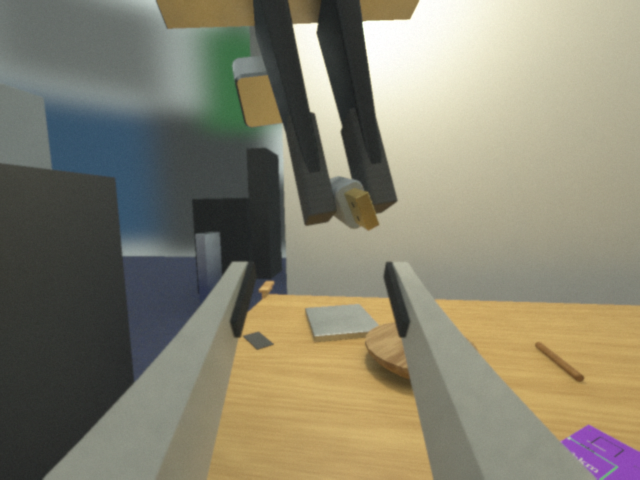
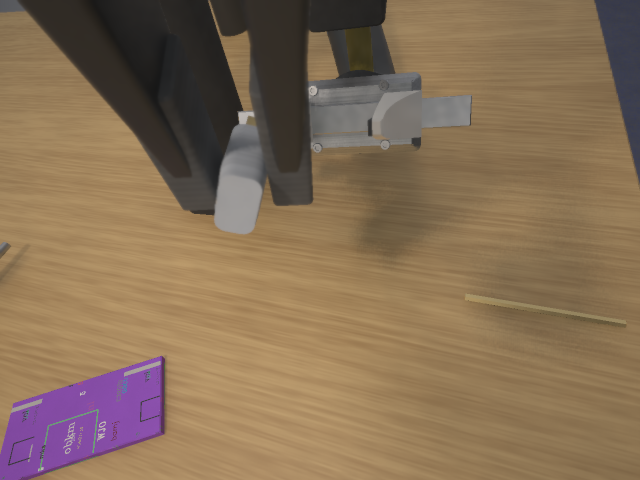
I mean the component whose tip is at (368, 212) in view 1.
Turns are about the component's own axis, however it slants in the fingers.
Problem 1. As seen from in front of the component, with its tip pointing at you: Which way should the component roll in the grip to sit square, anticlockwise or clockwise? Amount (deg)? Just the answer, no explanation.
17 degrees clockwise

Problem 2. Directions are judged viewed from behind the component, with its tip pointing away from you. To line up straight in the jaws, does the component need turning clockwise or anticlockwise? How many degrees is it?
17 degrees anticlockwise
